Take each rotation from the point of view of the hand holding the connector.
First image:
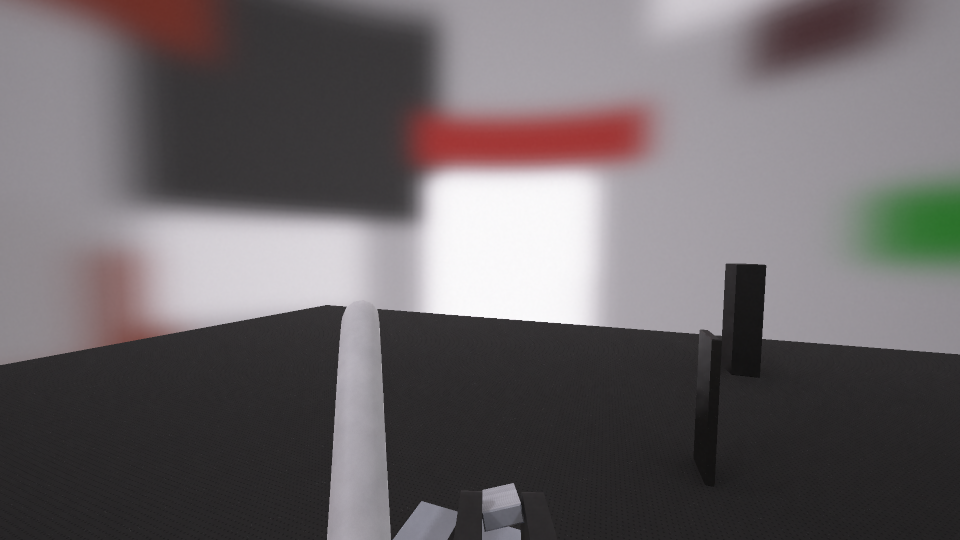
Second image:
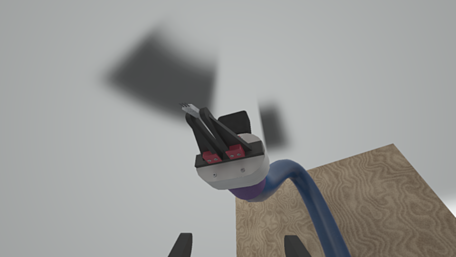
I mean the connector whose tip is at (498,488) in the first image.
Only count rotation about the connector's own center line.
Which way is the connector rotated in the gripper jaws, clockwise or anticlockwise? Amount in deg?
12 degrees anticlockwise

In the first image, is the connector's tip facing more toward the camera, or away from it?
Away

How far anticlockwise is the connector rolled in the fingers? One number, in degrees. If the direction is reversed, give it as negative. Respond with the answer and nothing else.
+12
